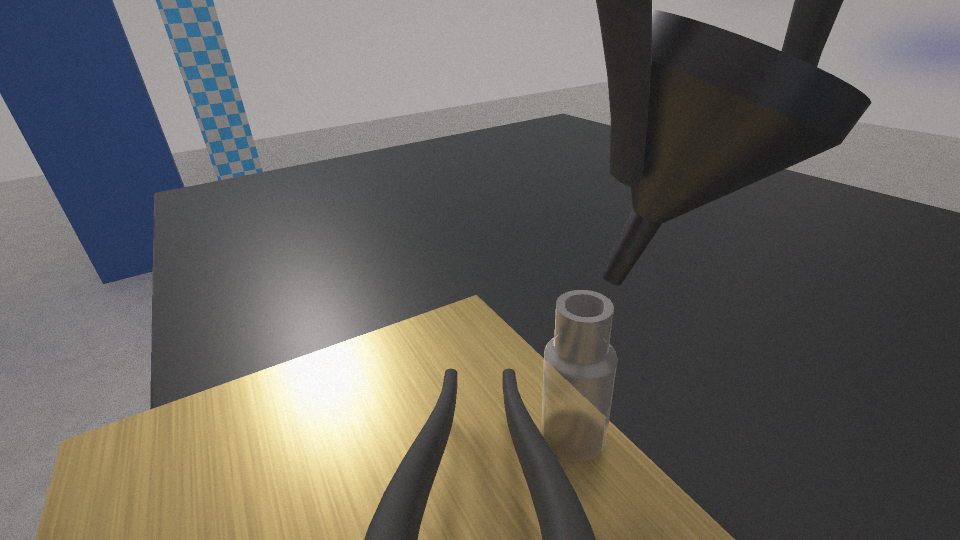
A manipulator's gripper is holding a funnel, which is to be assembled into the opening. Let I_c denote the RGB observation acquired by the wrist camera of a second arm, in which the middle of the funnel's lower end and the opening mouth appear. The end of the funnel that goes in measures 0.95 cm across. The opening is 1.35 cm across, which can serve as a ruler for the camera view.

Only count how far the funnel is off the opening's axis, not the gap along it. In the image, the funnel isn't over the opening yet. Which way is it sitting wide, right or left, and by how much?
Right, 7 mm
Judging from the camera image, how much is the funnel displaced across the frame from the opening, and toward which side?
7 mm toward the right
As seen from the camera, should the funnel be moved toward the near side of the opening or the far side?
near
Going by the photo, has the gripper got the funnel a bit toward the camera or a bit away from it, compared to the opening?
A bit away from the camera, 2 mm.
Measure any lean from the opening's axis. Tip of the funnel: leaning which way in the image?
Left
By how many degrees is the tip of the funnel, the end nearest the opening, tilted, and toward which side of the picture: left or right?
21.9° to the left
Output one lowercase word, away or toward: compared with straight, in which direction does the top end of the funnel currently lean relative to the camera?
away
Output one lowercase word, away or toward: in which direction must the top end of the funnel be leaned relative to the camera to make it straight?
toward
